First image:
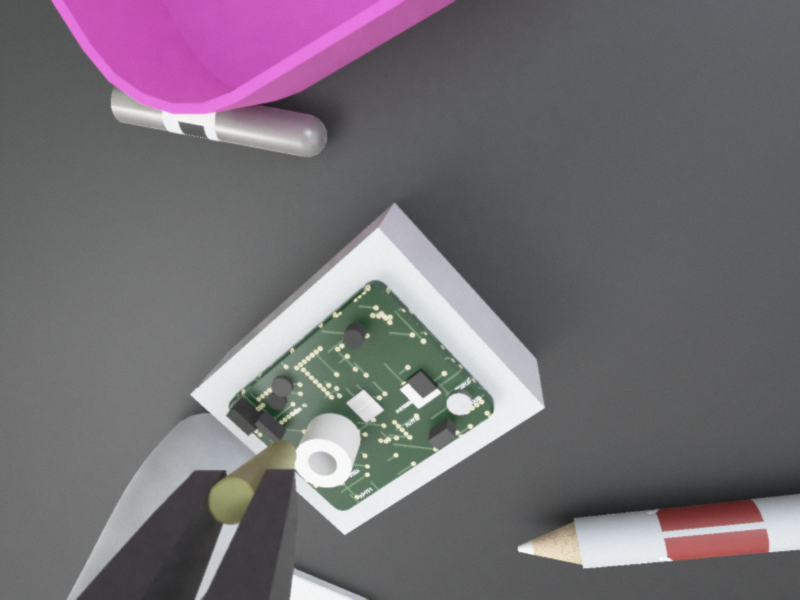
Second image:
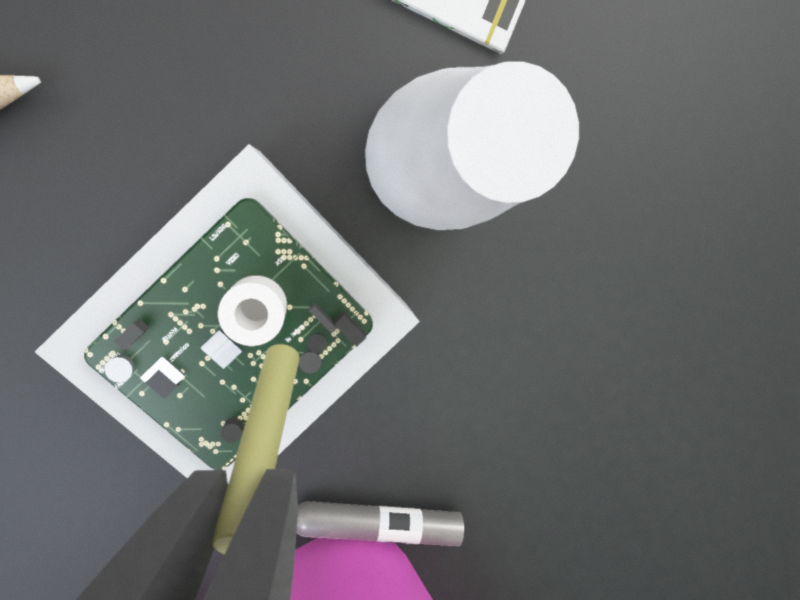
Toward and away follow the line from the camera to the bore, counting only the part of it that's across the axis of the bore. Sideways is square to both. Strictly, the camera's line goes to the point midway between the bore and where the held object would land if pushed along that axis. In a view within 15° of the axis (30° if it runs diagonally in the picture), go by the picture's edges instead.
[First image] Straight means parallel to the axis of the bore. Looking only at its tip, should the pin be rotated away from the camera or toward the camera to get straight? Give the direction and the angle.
Toward the camera, 30°
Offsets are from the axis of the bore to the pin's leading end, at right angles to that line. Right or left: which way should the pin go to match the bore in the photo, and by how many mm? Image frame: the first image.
Right, 12 mm
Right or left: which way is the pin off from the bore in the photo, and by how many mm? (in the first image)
Left, 12 mm
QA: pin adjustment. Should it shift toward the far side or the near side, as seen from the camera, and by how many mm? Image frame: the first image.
Far side, 5 mm
